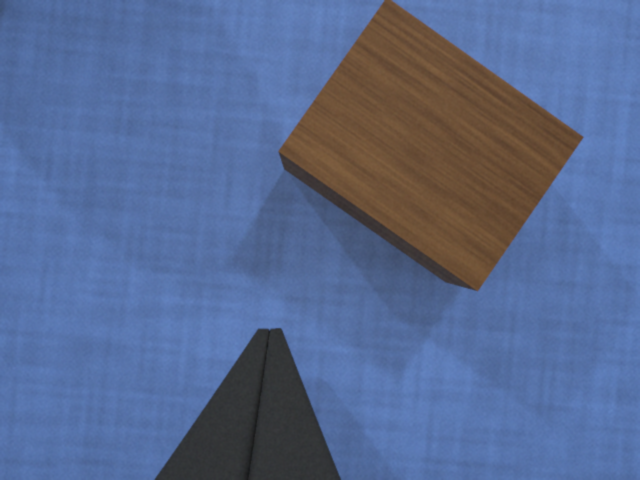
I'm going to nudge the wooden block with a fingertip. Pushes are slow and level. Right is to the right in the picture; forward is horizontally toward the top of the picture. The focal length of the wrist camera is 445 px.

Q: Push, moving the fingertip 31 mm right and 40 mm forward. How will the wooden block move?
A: It slides along with almost no turn.
